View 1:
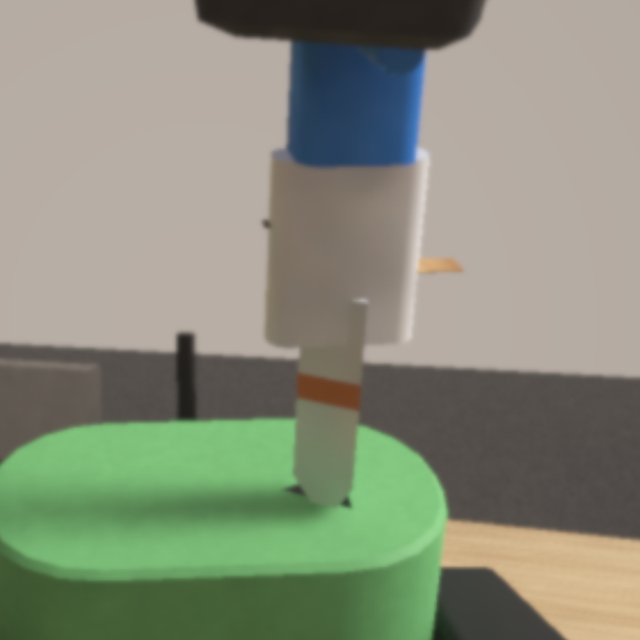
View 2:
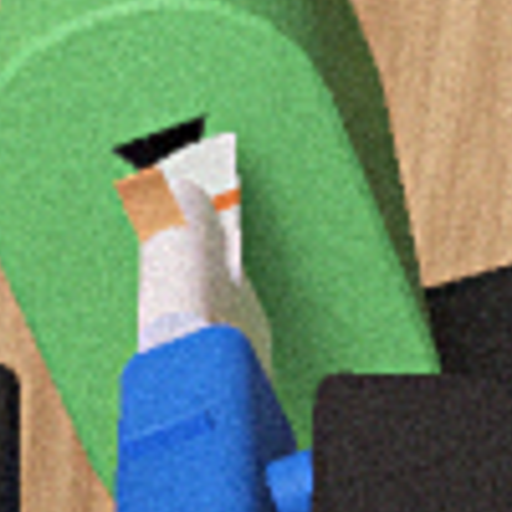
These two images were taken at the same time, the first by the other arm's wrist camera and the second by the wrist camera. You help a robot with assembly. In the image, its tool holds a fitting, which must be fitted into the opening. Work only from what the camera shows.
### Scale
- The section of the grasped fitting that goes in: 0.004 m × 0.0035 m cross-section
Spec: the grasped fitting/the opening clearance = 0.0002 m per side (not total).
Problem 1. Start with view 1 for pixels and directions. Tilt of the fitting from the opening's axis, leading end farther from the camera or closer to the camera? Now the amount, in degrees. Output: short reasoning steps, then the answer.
Leading end at [326, 501]
20 mm back along its center line: [346, 208]
If it were straight, that would be at [346, 208]
The difference has a component of 0.0 px farther from the camera
At about 5.49 px/mm, that's 0.0 / 5.49 = 0.0 mm
Its tail end leans asin(0.0 / 20) = 0° that way
Answer: 0°
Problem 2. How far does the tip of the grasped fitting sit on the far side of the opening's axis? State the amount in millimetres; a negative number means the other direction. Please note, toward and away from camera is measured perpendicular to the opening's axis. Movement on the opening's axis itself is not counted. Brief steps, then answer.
View 1: leading end at [326, 501], opening at [324, 488]
View 2: leading end at [204, 150], opening at [168, 157]
Let g be the gap along the axis, d the offset away from view 1's camera, and s the offset to the right in view 1
s ≈ 0.2 mm
In view 1 it looks -0.8 mm out along the axis: 0.84 g + 0.55 d = -0.8
In view 2 it looks 1.7 mm across the axis (right is positive): -0.98 d - 0.18 s = 1.7
Solving: g = 0.2 mm, d = -1.8 mm
Answer: -1.8
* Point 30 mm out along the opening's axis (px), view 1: [355, 26]
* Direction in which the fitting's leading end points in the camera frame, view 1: [-0.01, 0.91, 0.41]
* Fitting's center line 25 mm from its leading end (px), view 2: [209, 439]
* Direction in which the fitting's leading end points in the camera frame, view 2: [0.01, -0.26, 0.97]
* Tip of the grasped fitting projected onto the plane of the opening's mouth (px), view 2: [204, 148]
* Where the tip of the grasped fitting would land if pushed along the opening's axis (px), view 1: [325, 503]
